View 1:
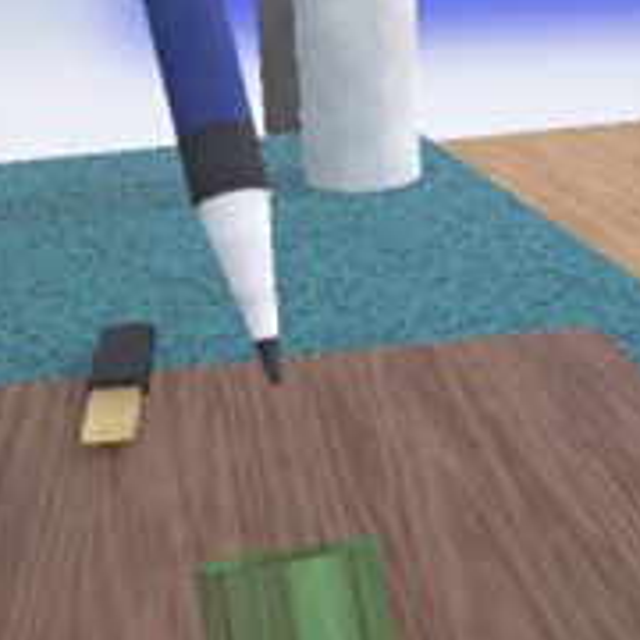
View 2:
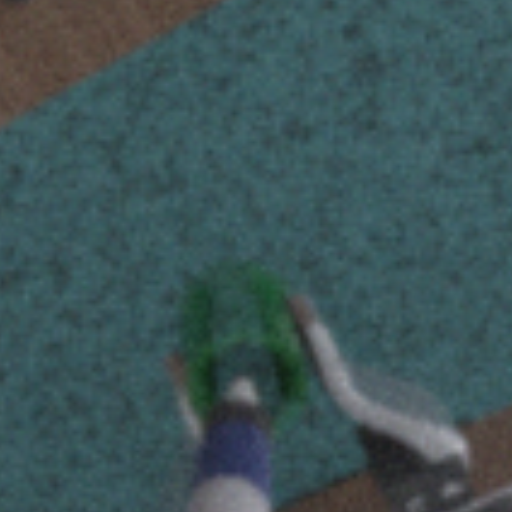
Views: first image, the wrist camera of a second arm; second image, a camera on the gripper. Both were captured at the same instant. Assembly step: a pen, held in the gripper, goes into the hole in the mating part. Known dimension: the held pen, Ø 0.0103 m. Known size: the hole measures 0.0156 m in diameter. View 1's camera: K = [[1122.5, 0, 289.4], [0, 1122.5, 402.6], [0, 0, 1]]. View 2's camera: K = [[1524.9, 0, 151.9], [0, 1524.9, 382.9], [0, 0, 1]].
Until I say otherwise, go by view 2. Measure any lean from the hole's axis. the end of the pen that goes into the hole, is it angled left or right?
right
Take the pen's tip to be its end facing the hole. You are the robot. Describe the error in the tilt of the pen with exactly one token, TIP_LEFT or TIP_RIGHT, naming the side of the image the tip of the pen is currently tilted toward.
TIP_RIGHT
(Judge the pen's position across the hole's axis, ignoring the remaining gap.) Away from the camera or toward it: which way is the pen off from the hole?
toward
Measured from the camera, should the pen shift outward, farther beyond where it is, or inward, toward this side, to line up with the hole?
Outward
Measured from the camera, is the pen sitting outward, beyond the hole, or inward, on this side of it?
Inward
